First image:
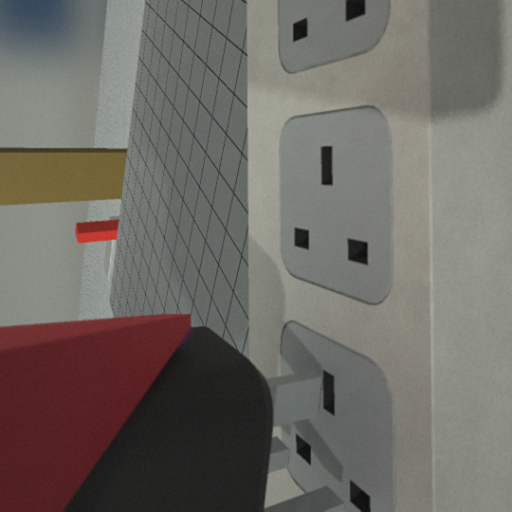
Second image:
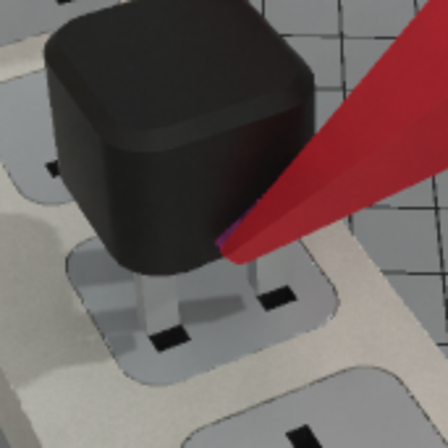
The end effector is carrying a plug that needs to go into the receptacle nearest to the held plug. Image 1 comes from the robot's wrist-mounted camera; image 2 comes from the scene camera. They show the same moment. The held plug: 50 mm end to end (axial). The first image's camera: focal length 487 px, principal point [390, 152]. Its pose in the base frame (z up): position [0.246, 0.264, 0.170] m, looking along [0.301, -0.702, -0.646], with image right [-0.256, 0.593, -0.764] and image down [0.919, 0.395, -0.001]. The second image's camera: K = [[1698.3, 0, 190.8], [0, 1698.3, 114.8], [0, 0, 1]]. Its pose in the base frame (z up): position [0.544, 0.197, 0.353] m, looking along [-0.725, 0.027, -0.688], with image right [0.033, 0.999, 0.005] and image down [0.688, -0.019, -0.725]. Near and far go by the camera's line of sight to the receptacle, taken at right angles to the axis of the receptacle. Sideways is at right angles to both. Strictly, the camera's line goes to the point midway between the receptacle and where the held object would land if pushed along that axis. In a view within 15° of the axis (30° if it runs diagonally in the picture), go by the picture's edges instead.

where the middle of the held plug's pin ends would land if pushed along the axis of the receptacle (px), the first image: [324, 423]
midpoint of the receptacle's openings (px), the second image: [200, 281]
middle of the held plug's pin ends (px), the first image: [313, 428]
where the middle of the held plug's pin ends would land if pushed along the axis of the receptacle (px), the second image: [192, 284]
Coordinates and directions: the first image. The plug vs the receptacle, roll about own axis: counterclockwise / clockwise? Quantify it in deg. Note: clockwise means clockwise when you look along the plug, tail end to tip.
clockwise, 1°
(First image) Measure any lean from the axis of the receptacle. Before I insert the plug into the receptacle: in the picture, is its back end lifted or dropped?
Lifted
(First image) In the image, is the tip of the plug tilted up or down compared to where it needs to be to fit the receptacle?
down
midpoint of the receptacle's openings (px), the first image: [328, 427]
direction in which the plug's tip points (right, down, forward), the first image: [0.76, 0.13, 0.63]
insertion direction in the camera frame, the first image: [0.76, 0.00, 0.65]
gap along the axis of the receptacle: 3 mm
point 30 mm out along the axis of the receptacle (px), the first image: [184, 489]
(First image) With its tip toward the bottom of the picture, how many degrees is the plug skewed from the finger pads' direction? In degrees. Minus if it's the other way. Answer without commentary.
7
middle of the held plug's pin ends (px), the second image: [192, 273]
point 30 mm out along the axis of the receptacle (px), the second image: [202, 169]
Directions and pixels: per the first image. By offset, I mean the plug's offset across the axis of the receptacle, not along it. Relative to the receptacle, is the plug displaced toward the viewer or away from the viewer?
Away from the viewer
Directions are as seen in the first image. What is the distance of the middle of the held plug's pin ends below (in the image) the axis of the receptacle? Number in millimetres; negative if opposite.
-1
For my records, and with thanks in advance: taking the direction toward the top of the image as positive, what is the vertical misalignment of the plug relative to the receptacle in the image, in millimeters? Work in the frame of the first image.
+1 mm
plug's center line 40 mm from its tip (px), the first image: [99, 486]
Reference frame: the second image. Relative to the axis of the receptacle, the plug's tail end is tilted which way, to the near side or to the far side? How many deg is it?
far side, 6°
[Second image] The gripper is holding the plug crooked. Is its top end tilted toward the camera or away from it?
away
